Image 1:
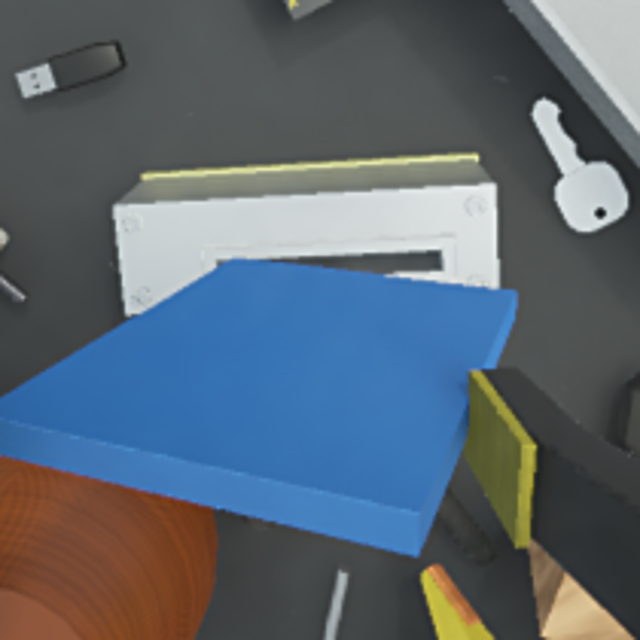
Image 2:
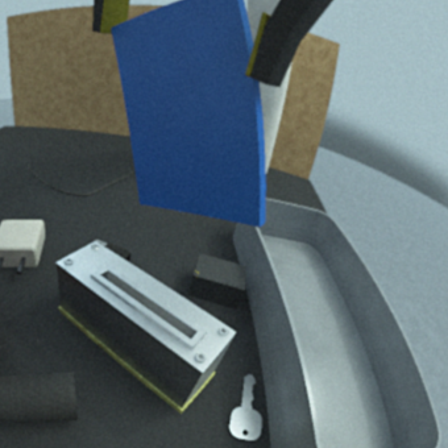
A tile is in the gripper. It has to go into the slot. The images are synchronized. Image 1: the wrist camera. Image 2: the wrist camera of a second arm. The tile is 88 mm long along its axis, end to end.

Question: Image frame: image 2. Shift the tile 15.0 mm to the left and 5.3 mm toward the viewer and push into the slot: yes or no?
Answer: No. Tilt the tile's tail end 13.8° to the right and 10.3° toward the viewer, pivoting on its leading end. Turn it 4.5° anticlockwise, as seen from its tail end. Then make that move, and slide it straight in.
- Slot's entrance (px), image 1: (327, 266)
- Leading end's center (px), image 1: (366, 284)
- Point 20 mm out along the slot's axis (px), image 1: (325, 289)
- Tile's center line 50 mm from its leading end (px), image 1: (282, 368)
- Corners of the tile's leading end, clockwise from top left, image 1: (234, 256), (517, 290), (515, 316), (234, 279)
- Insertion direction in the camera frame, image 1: [0.11, -0.19, 0.97]
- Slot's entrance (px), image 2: (145, 301)
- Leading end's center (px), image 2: (195, 211)
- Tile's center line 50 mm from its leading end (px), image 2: (183, 93)
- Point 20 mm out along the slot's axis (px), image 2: (150, 272)
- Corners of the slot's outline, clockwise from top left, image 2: (99, 274), (107, 269), (197, 331), (190, 338)
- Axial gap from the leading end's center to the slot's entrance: 54.2 mm
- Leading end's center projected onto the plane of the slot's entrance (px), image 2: (174, 300)
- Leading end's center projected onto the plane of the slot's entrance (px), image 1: (362, 223)
